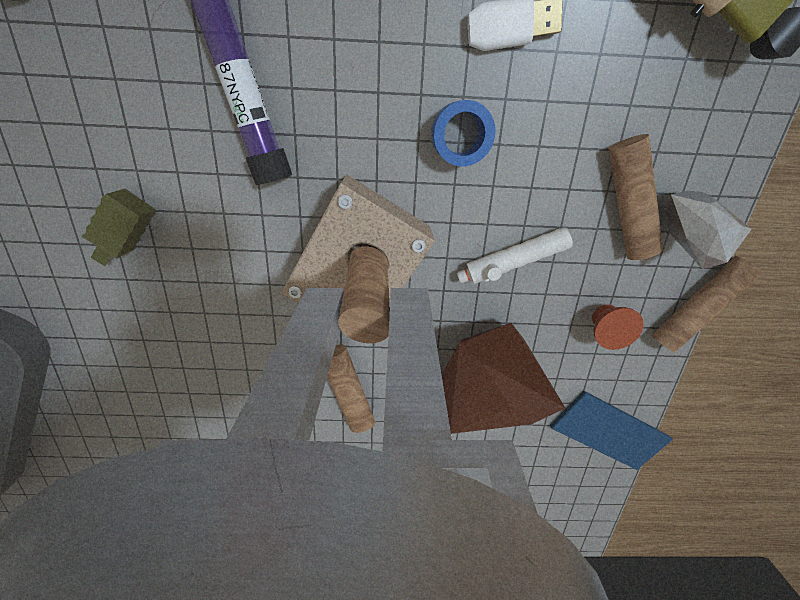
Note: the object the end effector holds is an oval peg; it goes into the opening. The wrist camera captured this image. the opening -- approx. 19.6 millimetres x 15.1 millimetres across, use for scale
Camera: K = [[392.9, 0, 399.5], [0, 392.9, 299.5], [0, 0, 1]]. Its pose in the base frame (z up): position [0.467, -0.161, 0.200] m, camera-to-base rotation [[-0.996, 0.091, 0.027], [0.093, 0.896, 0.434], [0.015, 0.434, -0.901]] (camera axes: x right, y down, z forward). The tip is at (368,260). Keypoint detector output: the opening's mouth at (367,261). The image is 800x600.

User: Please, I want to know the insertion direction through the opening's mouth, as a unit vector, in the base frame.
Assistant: [0.00, 0.00, -1.00]
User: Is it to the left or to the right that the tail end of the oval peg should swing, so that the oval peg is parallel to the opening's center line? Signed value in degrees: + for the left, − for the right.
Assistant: +2
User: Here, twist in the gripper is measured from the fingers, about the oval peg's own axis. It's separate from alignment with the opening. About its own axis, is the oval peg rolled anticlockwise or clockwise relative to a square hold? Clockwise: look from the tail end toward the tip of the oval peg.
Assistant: clockwise
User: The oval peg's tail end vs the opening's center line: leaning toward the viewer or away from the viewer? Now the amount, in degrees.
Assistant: away, 1 degree
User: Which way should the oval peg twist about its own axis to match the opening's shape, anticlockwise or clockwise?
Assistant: clockwise
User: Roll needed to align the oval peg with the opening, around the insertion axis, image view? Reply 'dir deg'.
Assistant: cw 11
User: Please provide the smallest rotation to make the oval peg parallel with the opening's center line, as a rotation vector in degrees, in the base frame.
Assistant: [1, 2, 0]
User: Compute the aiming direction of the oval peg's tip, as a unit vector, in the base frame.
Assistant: [0.03, -0.02, -1.00]
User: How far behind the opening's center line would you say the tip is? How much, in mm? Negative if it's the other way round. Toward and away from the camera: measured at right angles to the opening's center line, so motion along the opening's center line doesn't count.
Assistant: -2.3
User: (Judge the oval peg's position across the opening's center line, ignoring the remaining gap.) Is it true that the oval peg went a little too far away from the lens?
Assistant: No
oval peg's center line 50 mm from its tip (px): (365,313)
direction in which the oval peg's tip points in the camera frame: [-0.05, -0.45, 0.89]
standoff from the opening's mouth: 4.7 mm
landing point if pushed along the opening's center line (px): (369,256)
